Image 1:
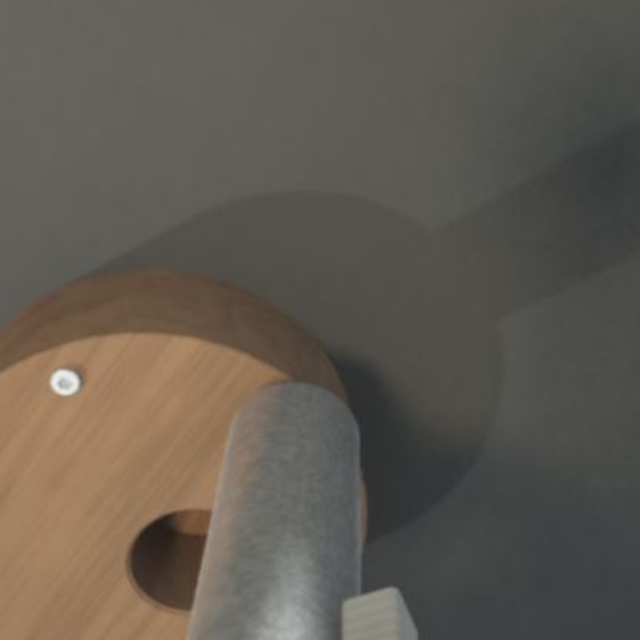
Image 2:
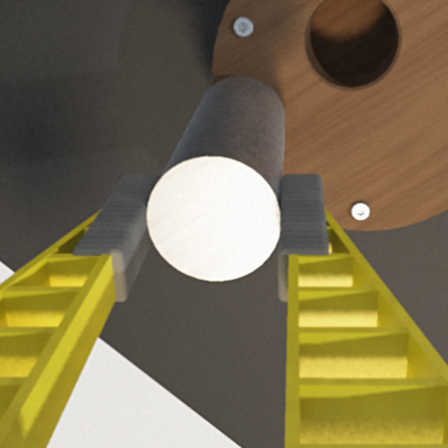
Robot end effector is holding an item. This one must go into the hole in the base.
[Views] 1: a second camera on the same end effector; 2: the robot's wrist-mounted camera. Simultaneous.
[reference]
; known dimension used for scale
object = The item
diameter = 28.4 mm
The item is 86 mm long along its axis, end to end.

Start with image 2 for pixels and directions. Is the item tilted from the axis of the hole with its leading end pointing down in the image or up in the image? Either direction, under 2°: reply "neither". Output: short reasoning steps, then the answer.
Leading end at (241, 120)
50 mm back along its center line: (228, 168)
If it were straight, that would be at (210, 158)
The difference has a component of 9.9 px down in the image
At about 3.76 px/mm, that's 9.9 / 3.76 = 2.6 mm
Its back end leans asin(2.6 / 50) = 3° that way, so its leading end points up in the image
=> up

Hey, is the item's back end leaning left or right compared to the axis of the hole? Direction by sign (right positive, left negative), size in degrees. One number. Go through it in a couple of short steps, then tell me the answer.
Leading end at (241, 120)
50 mm back along its center line: (228, 168)
If it were straight, that would be at (210, 158)
The difference has a component of 16.9 px right
At about 3.81 px/mm, that's 16.9 / 3.81 = 4.4 mm
Its back end leans asin(4.4 / 50) = 5° that way, so its leading end points left
=> +5

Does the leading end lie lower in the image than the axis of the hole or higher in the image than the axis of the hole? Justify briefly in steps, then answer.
Leading end at (241, 120), hole at (351, 40)
Gap along the axis ≈ 4.1 mm
Pushed straight in, it lands at (243, 117)
Its miss has a component of 78.8 px down in the image
Scale that way ≈ 3.17 px/mm
Offset = 78.8 / 3.17 = 24.9 mm
=> lower

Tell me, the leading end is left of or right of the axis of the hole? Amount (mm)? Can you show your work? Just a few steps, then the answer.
Leading end at (241, 120), hole at (351, 40)
Gap along the axis ≈ 4.1 mm
Pushed straight in, it lands at (243, 117)
Its miss has a component of 107.0 px left
Scale that way ≈ 3.12 px/mm
Offset = 107.0 / 3.12 = 34.3 mm
=> 34.3 mm left

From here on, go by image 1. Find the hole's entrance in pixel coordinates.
(193, 564)

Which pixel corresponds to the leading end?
(294, 440)

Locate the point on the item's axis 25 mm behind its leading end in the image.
(287, 507)

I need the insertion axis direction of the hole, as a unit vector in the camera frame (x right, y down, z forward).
[-0.10, -0.42, 0.90]

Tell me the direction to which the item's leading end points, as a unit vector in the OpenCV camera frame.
[0.00, -0.40, 0.92]

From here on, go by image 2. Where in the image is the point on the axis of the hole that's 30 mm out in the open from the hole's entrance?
(349, 50)

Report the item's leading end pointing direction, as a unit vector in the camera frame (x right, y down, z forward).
[0.02, -0.40, 0.92]

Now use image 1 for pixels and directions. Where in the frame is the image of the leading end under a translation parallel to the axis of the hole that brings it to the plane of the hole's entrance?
(293, 430)
